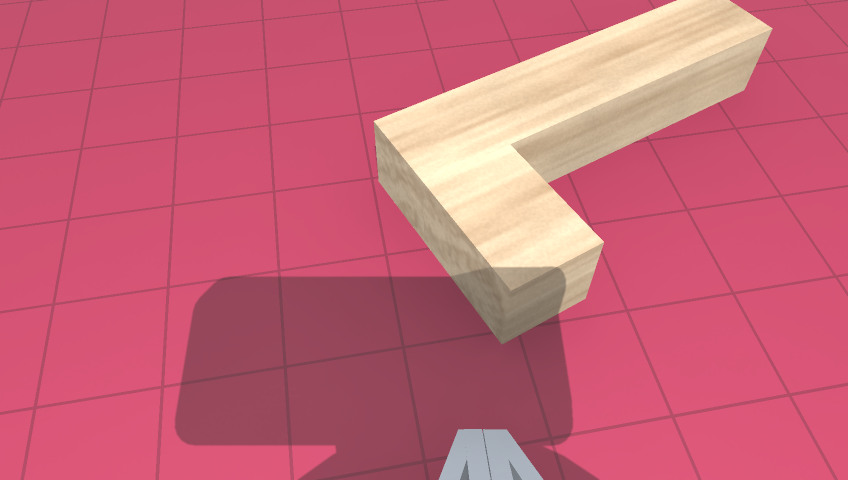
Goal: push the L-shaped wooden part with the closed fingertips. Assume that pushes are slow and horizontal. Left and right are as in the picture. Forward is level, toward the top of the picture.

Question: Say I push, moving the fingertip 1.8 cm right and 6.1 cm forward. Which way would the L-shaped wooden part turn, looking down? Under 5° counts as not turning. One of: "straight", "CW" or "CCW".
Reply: straight

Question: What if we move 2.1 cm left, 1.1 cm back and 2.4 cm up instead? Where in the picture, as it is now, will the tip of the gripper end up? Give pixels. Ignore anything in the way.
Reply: (357, 457)
